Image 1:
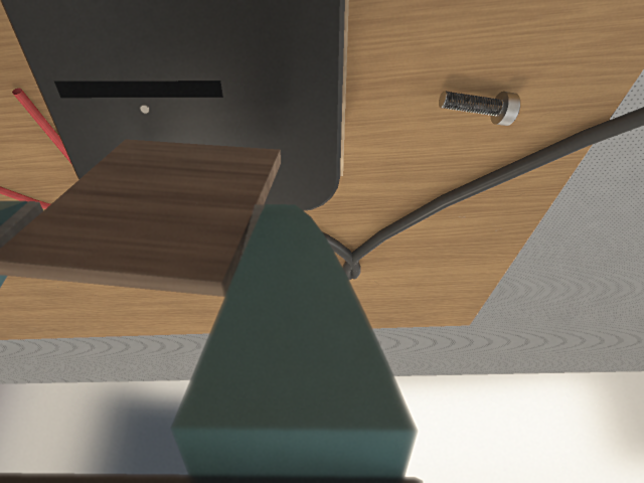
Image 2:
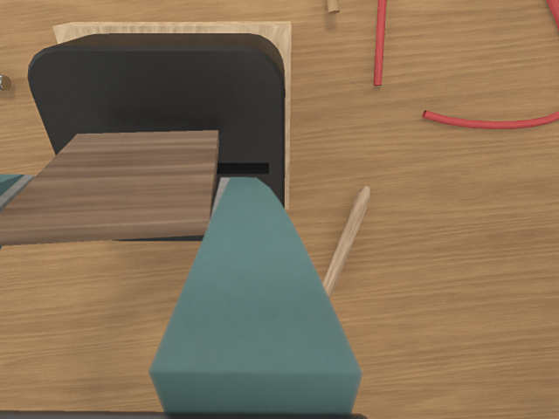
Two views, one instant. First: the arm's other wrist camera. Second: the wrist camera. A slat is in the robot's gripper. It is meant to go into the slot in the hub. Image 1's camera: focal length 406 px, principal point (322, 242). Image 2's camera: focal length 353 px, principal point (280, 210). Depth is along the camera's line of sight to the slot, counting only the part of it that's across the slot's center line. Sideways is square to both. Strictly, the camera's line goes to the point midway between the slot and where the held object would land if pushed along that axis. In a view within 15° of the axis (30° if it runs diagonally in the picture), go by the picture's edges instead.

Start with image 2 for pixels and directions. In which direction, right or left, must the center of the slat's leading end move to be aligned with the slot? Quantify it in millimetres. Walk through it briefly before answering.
Leading end at (150, 137), slot at (208, 168)
Gap along the axis ≈ 6.2 mm
Pushed straight in, it lands at (156, 130)
Its miss has a component of 63.7 px left
Scale that way ≈ 3.25 px/mm
Offset = 63.7 / 3.25 = 19.6 mm
=> 19.6 mm right
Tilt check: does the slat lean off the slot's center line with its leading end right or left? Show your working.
Leading end at (150, 137)
30 mm back along its center line: (124, 188)
If it were straight, that would be at (109, 188)
The difference has a component of 13.5 px right
At about 4.78 px/mm, that's 13.5 / 4.78 = 2.8 mm
Its back end leans asin(2.8 / 30) = 5° that way, so its leading end points left
=> left
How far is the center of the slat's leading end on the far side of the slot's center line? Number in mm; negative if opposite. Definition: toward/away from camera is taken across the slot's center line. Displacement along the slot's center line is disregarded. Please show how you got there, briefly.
Image 2: leading end at (150, 137), slot at (208, 168)
Image 1: leading end at (203, 150), slot at (139, 89)
Let g be the gap along the axis, d the offset away from image 2's camera, and s the offset to the right in image 2
s ≈ -19.6 mm
In image 2 it looks -2.3 mm out along the axis: 0.49 g + 0.86 d + 0.15 s = -2.3
In image 1 it looks -0.3 mm out along the axis: 0.49 g - 0.82 d + 0.29 s = -0.3
Solving: g = 6.3 mm, d = -2.8 mm
=> -2.8
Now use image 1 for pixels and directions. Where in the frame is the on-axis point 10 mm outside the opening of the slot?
(124, 104)
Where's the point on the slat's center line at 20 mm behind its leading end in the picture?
(171, 192)
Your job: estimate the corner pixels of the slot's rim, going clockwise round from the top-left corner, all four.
(53, 81), (220, 80), (223, 97), (60, 97)
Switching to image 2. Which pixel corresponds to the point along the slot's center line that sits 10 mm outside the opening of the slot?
(202, 183)
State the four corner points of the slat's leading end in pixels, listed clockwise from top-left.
(77, 133), (218, 130), (219, 141), (81, 145)
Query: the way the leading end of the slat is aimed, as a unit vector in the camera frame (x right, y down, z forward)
[-0.11, -0.55, 0.83]
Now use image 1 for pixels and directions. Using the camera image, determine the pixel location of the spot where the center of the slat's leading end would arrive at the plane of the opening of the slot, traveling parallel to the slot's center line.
(208, 140)
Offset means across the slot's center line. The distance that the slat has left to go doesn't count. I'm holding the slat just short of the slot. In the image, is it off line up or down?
down
